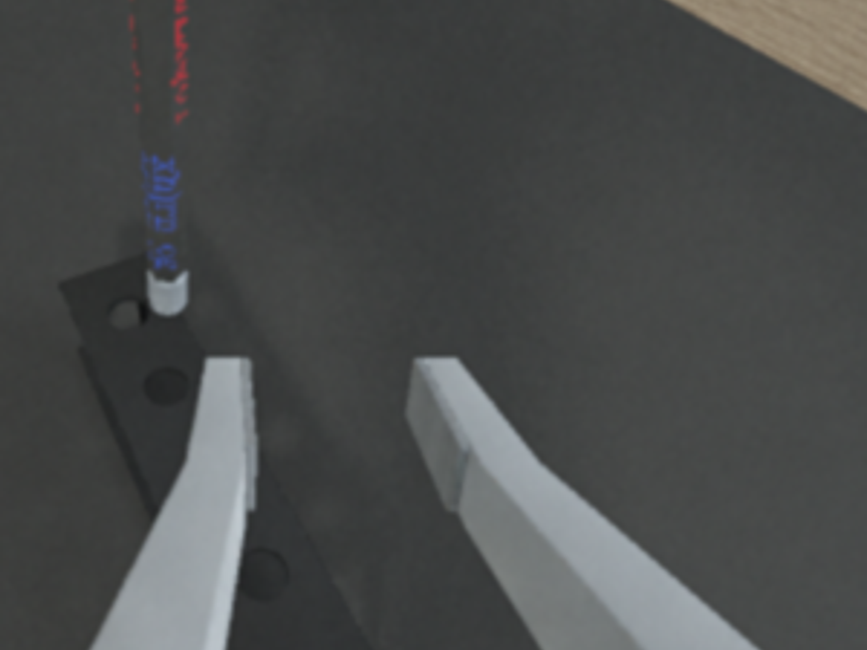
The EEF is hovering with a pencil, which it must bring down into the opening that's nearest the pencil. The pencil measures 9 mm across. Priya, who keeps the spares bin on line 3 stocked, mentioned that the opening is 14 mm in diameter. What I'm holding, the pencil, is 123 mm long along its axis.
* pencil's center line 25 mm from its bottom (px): [165, 231]
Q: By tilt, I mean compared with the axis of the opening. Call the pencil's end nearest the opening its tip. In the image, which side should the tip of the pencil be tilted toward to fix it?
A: Right
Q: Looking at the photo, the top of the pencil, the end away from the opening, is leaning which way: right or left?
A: right
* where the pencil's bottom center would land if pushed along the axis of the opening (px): [177, 397]
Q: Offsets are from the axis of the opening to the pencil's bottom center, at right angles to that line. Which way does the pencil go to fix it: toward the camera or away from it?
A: Away from the camera, 4 mm.
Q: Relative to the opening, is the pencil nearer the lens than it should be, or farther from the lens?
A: Nearer
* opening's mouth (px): [166, 386]
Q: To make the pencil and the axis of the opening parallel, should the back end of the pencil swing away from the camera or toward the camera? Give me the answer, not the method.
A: away
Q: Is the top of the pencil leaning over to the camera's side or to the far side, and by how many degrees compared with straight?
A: To the camera's side, 2 degrees.
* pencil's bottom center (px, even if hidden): [168, 302]
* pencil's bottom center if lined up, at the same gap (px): [154, 290]
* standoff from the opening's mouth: 45 mm
